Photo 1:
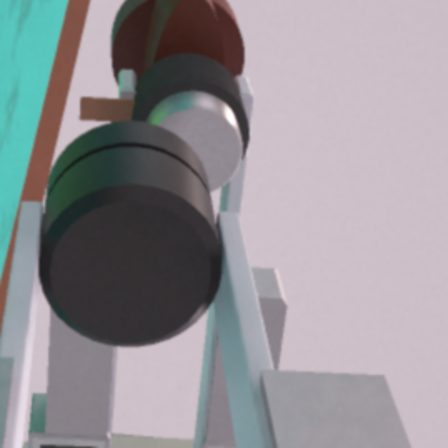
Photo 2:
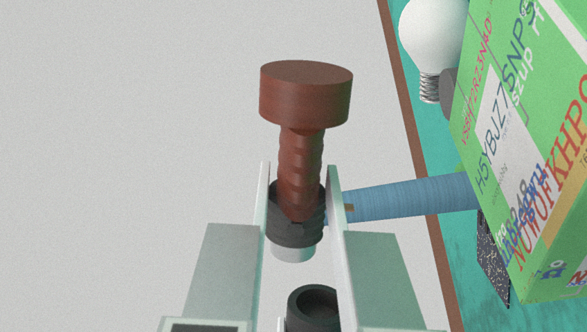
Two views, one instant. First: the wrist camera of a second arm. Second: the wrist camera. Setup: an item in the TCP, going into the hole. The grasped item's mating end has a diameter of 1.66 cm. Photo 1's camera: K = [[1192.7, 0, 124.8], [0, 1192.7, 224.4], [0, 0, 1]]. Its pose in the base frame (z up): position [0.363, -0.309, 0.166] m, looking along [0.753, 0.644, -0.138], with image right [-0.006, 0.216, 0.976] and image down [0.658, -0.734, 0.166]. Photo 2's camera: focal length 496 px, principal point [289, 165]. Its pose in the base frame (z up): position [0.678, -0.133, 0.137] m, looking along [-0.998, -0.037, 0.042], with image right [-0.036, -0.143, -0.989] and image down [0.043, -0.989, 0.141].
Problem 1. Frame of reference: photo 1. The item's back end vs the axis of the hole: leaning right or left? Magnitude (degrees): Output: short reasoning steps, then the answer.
Leading end at [193, 153]
50 mm back along its center line: [178, 59]
If it were straight, that would be at [178, 59]
The difference has a component of 0.0 px right
At about 4.88 px/mm, that's 0.0 / 4.88 = 0.0 mm
Its back end leans asin(0.0 / 50) = 0° that way
So: 0°

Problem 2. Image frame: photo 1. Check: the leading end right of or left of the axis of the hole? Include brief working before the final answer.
Leading end at [193, 153], hole at [127, 196]
Gap along the axis ≈ 26.6 mm
Pushed straight in, it lands at [205, 222]
Its miss has a component of 74.3 px right
Scale that way ≈ 6.82 px/mm
Offset = 74.3 / 6.82 = 10.9 mm
So: Right

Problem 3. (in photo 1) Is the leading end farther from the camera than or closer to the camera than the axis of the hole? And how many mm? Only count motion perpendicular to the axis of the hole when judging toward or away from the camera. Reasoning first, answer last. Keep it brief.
Photo 1: leading end at [193, 153], hole at [127, 196]
Photo 2: leading end at [292, 249], hole at [318, 303]
Let g be the gap along the axis, d the offset away from photo 1's camera, and s the offset to the right in photo 1
s ≈ 10.9 mm
In photo 1 it looks 6.9 mm out along the axis: 0.42 g - 0.91 d + 0.07 s = 6.9
In photo 2 it looks 16.9 mm out along the axis: 0.76 g - 0.65 d + 0.03 s = 16.9
Solving: g = 26.5 mm, d = 5.5 mm
So: Farther, 5.5 mm
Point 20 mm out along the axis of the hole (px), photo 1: [126, 144]
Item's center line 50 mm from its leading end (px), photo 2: [303, 115]
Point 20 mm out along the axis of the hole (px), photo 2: [323, 260]
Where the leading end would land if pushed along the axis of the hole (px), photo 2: [287, 308]
